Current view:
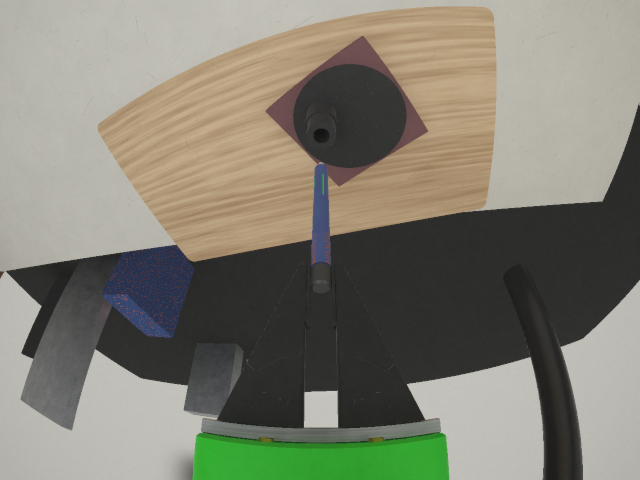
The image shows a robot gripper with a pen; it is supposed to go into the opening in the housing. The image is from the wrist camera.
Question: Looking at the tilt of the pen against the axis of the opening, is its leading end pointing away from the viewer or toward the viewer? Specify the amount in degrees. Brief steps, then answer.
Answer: If it were straight, the pen would be seen about 29° from end-on
It's seen about 27° from end-on
Its rear end leans 29 - 27 = 2° toward the viewer, so its leading end points away from the viewer
Answer: Away, 2 degrees
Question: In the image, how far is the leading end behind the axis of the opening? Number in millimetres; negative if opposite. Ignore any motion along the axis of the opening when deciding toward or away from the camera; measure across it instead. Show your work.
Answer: Leading end at [321, 161], opening at [321, 135]
Gap along the axis ≈ 36.7 mm
Pushed straight in, it lands at [321, 141]
Its miss has a component of 5.6 px away from the viewer
Scale that way ≈ 1.04 px/mm
Offset = 5.6 / 1.04 = 5.4 mm
Answer: 5.4
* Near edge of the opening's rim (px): [321, 128]
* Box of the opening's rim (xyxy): [313, 128, 329, 143]
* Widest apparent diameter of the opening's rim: 17 px
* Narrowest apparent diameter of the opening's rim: 15 px
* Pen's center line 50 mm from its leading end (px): [321, 199]
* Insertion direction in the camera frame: [0.00, -0.72, 0.69]
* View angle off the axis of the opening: 24 degrees
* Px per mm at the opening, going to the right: 1.2
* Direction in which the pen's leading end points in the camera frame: [0.00, -0.70, 0.71]
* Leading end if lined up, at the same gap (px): [321, 155]
